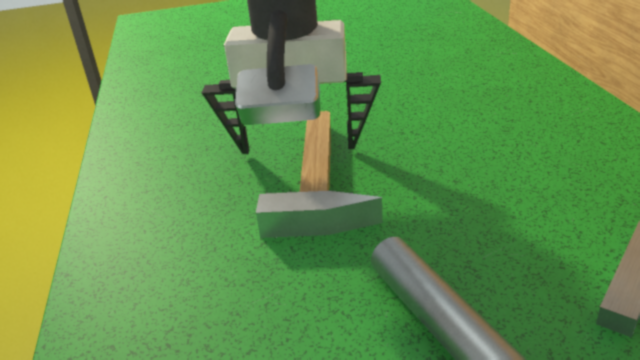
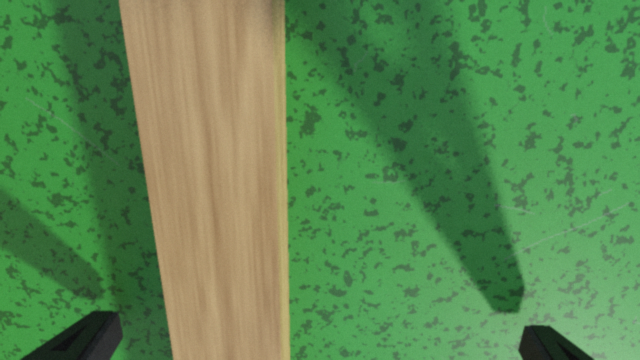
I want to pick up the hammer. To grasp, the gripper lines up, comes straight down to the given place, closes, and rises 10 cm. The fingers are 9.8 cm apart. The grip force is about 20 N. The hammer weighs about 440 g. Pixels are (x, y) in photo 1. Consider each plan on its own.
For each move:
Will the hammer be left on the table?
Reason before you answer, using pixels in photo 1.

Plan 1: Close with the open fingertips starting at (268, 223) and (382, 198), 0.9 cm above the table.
Way in: a finger hits the hammer at (263, 204).
Answer: Yes

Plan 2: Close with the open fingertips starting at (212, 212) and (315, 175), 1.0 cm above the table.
Way in: a finger hits the hammer at (313, 164).
Answer: Yes
